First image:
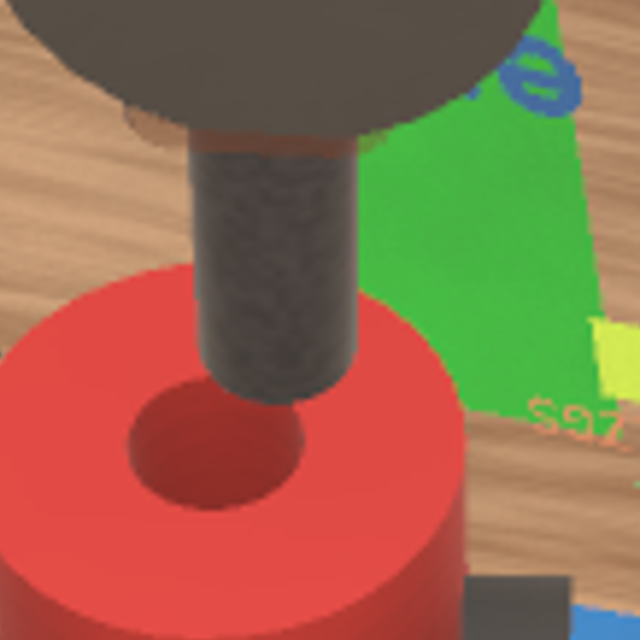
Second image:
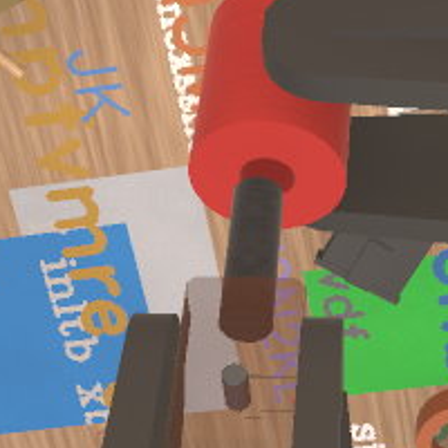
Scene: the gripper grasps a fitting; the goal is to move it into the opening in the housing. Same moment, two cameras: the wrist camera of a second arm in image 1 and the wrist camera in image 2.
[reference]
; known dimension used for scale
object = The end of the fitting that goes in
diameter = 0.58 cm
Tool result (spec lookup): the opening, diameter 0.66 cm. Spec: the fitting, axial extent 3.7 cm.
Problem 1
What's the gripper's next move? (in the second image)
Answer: Swing the fitting's tail end 2 degrees farther from the camera, pivoting on its leading end. Shift the fitting 0.08 cm right and 0.24 cm farther from the camera. Then push it straight in.
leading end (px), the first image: (277, 347)
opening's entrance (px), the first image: (215, 442)
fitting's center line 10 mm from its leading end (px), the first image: (273, 149)
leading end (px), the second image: (258, 193)
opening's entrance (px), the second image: (267, 177)
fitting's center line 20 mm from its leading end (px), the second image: (245, 331)
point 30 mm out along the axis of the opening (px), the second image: (243, 389)
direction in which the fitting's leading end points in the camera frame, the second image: [0.04, -0.78, 0.62]
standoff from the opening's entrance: 0.48 cm
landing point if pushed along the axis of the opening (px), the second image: (262, 162)
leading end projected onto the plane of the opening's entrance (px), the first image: (284, 435)
